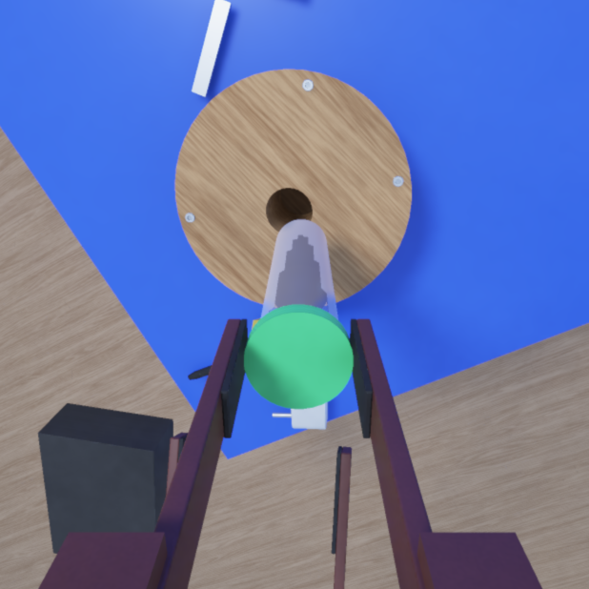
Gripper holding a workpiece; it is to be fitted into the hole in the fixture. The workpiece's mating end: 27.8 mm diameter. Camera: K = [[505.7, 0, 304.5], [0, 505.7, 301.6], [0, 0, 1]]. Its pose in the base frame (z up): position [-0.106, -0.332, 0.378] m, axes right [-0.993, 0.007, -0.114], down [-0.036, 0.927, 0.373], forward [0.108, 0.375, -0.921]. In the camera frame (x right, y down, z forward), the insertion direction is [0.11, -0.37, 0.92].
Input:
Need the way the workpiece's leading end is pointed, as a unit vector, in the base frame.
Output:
[0.11, 0.00, -0.99]
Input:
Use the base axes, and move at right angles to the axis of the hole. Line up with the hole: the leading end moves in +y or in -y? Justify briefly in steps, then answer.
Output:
Move right ≈ -13.1 mm, along [-1.00, 0.01, 0.00]
Move down in the image ≈ -8.3 mm, along [0.01, 1.00, 0.00]
y: -13.1 × 0.01 + -8.3 × 1.0 = -8.4 mm
=> -y
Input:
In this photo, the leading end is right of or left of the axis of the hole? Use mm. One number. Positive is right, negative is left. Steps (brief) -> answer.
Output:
Leading end at (301, 243), hole at (289, 211)
Gap along the axis ≈ 44.0 mm
Pushed straight in, it lands at (309, 225)
Its miss has a component of 20.7 px right
Scale that way ≈ 1.58 px/mm
Offset = 20.7 / 1.58 = 13.1 mm
=> 13.1
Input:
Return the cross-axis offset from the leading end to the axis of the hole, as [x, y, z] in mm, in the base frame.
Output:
[13.1, -8.4, 0.0]
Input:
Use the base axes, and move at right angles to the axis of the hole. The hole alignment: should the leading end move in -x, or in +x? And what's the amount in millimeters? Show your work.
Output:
Move right ≈ -13.1 mm, along [-1.00, 0.01, 0.00]
Move down in the image ≈ -8.3 mm, along [0.01, 1.00, 0.00]
x: -13.1 × -1.0 + -8.3 × 0.01 = 13.0 mm
=> 13.0 mm +x
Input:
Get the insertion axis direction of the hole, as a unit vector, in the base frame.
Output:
[0.00, 0.00, -1.00]
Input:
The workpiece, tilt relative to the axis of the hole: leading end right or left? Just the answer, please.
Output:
Left
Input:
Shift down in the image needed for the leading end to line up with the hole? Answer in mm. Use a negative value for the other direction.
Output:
-8.3
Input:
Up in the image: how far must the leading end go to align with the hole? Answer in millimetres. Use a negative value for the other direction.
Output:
8.3
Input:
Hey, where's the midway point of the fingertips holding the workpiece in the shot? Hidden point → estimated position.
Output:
(298, 337)
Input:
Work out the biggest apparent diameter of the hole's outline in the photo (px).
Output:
48
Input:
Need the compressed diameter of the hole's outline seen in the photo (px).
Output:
46
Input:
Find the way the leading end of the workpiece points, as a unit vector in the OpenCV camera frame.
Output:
[0.00, -0.38, 0.93]
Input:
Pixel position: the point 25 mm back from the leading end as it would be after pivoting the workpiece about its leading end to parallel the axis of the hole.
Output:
(295, 257)
